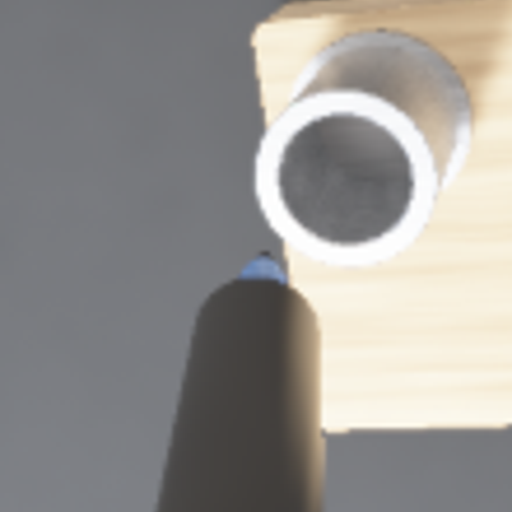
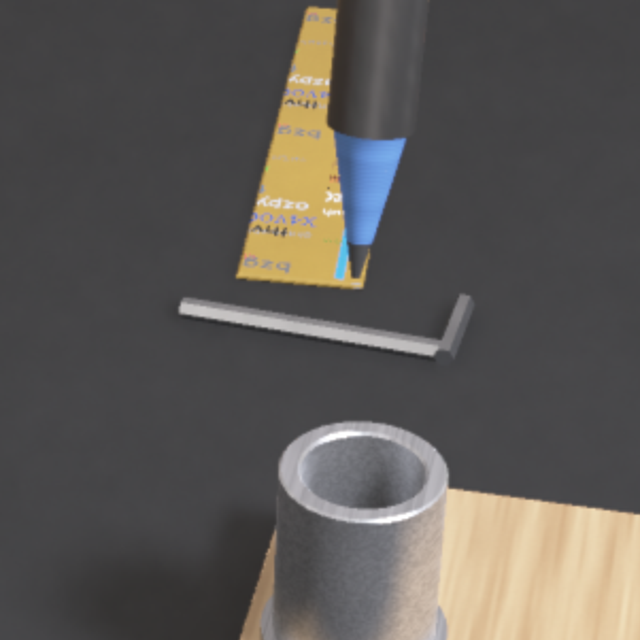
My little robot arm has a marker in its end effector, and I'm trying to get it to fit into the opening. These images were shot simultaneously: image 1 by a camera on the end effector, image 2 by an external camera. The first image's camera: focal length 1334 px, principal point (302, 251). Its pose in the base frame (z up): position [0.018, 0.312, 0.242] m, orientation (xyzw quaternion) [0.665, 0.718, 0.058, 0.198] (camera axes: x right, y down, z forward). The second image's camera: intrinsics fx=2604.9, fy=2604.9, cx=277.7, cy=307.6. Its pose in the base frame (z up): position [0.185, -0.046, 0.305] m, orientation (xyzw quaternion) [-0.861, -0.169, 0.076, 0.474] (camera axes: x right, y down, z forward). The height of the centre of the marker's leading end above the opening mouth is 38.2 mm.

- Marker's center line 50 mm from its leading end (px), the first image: (245, 452)
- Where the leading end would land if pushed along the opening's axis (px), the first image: (324, 166)

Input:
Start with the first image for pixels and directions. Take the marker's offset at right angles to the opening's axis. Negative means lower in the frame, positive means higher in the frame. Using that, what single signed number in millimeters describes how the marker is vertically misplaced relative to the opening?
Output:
+2.1 mm

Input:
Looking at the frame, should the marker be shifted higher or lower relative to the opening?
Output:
Lower
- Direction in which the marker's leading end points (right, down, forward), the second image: [-0.08, 0.93, 0.36]
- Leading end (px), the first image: (264, 255)
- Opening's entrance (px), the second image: (363, 469)
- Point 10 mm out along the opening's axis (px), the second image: (366, 419)
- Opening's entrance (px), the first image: (344, 181)
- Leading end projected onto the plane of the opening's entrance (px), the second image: (344, 477)

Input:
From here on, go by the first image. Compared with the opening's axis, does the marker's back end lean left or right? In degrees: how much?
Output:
Right, 11.5°

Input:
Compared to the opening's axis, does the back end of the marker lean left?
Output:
No
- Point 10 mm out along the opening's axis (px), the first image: (332, 202)
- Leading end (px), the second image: (355, 277)
